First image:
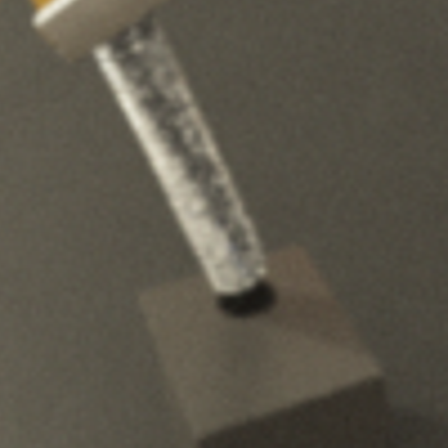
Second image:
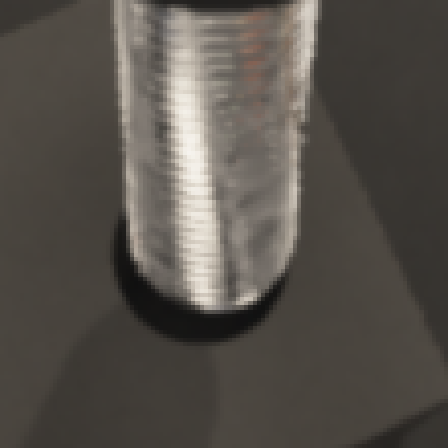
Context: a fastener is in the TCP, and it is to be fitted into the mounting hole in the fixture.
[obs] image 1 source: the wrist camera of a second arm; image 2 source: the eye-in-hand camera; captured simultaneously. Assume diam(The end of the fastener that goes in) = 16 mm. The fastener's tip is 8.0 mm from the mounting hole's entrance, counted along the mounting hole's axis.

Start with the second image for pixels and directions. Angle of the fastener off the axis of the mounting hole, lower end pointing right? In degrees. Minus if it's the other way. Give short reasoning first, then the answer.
Lower end at [212, 233]
30 mm back along its center line: [214, 109]
If it were straight, that would be at [220, 184]
The difference has a component of 5.6 px left
At about 11.75 px/mm, that's 5.6 / 11.75 = 0.5 mm
Its rear end leans asin(0.5 / 30) = 1° that way, so its lower end points right
Final answer: 1

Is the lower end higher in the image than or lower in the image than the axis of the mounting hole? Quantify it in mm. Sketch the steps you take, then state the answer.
Lower end at [212, 233], mounting hole at [201, 252]
Gap along the axis ≈ 8.0 mm
Pushed straight in, it lands at [210, 244]
Its miss has a component of 8.3 px up in the image
Scale that way ≈ 10.44 px/mm
Offset = 8.3 / 10.44 = 0.8 mm
Final answer: 0.8 mm higher

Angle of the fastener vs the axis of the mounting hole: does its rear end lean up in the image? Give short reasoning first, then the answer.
Lower end at [212, 233]
30 mm back along its center line: [214, 109]
If it were straight, that would be at [220, 184]
The difference has a component of 75.9 px up in the image
At about 11.85 px/mm, that's 75.9 / 11.85 = 6.4 mm
Its rear end leans asin(6.4 / 30) = 12° that way, so its lower end points down in the image
Final answer: Yes
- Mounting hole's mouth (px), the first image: [247, 297]
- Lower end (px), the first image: [240, 273]
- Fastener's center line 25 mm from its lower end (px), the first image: [206, 202]
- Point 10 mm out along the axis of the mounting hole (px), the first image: [241, 269]
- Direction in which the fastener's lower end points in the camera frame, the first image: [0.28, 0.74, 0.62]
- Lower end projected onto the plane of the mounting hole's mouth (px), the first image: [244, 295]

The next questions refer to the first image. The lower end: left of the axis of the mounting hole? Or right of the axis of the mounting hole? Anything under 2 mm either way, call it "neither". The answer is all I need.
neither
